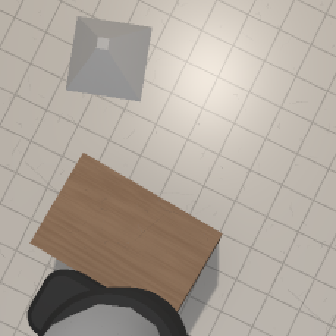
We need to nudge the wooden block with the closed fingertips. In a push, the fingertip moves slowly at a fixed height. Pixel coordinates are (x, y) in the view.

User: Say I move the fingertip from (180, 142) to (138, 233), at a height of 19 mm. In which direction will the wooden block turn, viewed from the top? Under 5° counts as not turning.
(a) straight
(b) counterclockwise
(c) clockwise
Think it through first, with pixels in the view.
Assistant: In the view, it goes mostly down.
The center of mass is at (132, 242).
The push's line passes through the center of mass.
Pushing down, through the center of mass, slides it with almost no turn.
Answer: a
